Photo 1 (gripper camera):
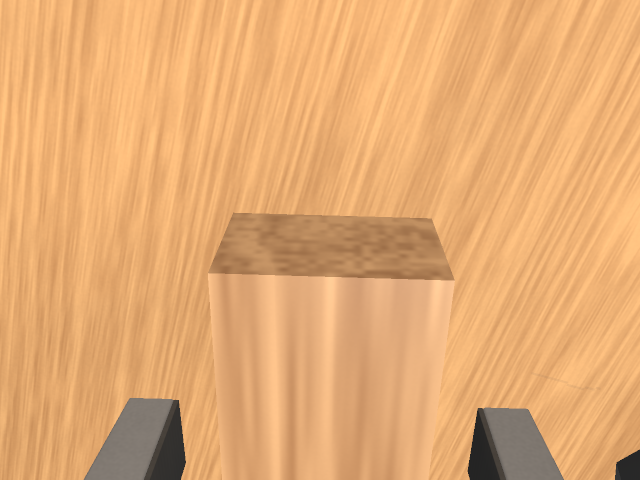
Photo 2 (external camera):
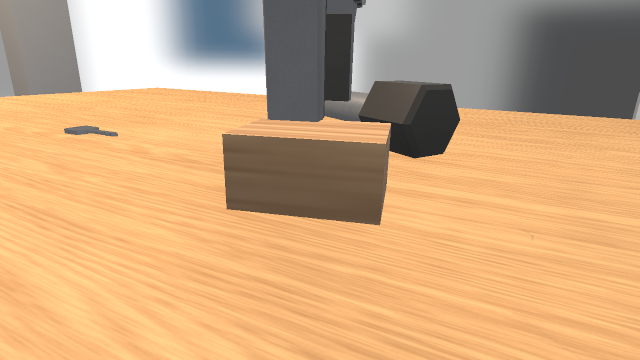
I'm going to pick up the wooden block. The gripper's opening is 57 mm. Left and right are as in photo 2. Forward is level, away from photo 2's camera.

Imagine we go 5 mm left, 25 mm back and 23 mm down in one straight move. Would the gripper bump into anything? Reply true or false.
true
